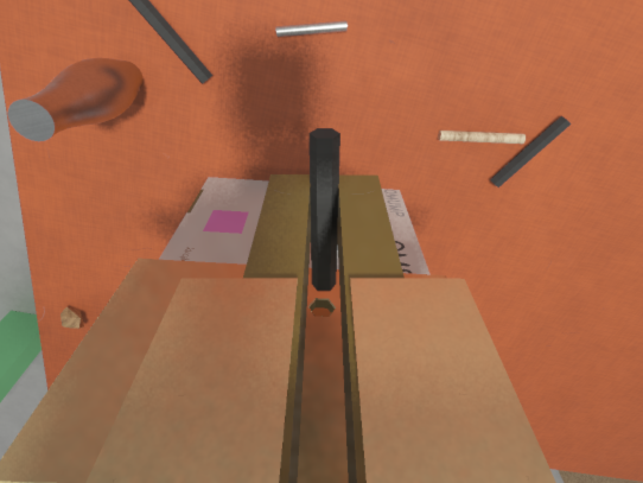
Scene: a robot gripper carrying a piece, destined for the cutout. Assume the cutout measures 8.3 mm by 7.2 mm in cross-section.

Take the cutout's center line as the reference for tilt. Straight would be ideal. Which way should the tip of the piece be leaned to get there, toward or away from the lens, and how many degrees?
Toward the lens, 2°
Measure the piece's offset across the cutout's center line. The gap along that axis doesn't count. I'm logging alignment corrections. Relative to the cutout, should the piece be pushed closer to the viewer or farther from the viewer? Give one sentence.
It should be pushed closer to the viewer.
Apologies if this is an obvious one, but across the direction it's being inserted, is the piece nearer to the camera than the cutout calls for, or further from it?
further
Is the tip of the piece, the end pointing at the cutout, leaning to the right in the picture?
Yes
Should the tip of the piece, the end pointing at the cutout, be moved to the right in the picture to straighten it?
No
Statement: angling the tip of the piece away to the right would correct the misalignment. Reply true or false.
false
